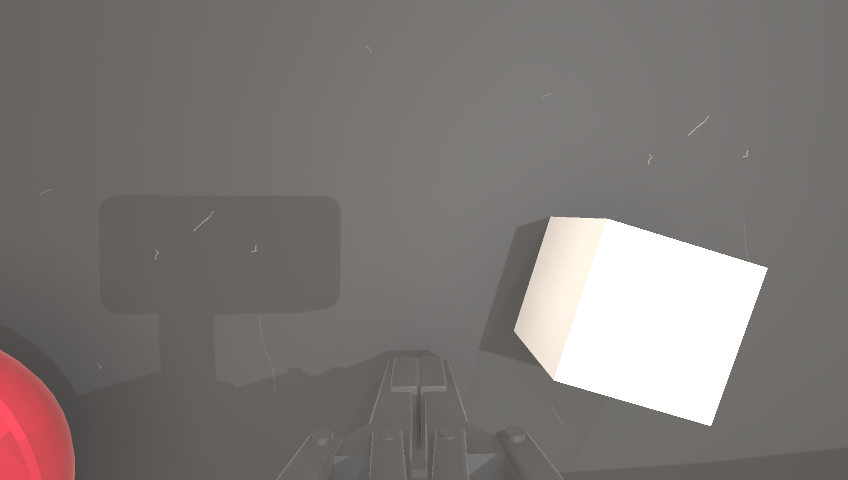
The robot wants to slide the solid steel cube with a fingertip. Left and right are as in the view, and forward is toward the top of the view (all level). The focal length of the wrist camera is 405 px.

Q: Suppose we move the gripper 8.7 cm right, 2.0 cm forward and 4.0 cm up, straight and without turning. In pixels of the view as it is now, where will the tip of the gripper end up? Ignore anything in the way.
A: (747, 372)

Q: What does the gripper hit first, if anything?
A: The solid steel cube
